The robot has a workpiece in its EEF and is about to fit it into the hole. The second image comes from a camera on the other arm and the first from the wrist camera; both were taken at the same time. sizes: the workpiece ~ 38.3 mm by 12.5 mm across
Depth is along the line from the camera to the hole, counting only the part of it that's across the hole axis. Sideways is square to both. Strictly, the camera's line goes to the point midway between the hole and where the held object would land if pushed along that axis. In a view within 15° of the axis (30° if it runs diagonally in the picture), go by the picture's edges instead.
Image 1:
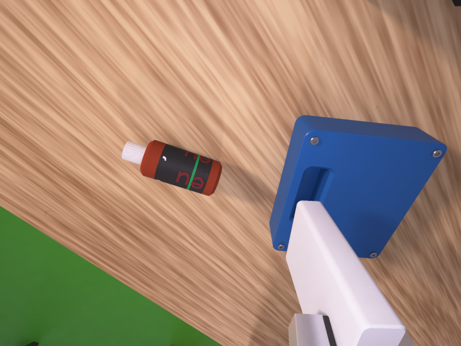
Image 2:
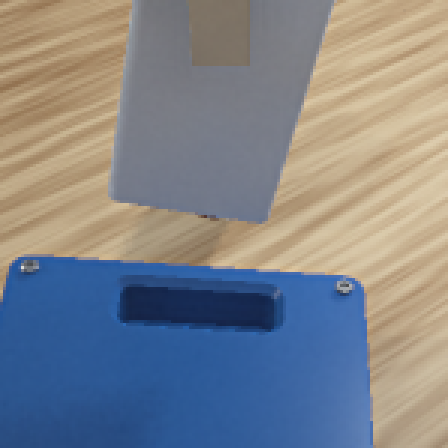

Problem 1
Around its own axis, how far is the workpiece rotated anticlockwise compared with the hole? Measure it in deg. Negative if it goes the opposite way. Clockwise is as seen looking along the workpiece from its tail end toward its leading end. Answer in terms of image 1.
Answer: 2

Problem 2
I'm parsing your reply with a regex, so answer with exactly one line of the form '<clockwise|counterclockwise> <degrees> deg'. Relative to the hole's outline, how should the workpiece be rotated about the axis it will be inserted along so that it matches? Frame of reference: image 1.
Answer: clockwise 2 deg

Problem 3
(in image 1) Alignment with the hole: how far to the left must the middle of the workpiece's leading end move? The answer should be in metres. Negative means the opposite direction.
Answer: -0.0102

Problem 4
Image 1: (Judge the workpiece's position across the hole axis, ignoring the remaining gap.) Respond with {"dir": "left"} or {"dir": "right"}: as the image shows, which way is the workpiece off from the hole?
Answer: {"dir": "left"}

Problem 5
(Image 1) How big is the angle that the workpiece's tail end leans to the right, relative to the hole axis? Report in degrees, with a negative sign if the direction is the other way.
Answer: 5

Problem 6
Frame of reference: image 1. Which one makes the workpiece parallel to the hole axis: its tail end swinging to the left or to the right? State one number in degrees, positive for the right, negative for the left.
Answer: -5

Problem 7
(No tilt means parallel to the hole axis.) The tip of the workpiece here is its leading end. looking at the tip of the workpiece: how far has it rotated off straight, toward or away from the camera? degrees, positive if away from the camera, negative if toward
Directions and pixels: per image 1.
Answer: +7°

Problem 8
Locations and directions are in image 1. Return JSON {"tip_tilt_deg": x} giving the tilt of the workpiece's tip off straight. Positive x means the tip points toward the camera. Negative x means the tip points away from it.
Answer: {"tip_tilt_deg": -7}
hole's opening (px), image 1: (310, 197)
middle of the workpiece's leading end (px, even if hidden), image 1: (302, 232)
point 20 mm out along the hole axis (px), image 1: (320, 221)
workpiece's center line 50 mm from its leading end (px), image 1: (345, 327)
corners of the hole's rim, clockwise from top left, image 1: (308, 168), (332, 171), (312, 222), (291, 220)
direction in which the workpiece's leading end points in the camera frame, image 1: [-0.02, -0.42, 0.91]
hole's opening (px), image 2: (197, 302)
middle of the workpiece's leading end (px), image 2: (188, 196)
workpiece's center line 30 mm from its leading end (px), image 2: (211, 91)
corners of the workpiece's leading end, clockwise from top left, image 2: (112, 168), (264, 192), (265, 224), (109, 200)
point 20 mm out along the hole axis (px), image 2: (199, 243)
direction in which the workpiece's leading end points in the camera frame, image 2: [-0.18, 0.58, 0.79]
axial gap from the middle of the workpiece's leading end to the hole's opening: 0.0257 m
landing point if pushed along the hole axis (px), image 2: (186, 275)
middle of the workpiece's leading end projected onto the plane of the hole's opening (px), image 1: (292, 200)

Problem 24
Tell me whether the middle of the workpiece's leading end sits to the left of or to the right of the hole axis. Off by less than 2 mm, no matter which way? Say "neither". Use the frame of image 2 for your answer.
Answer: left

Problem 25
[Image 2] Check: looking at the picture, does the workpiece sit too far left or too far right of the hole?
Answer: Too far left
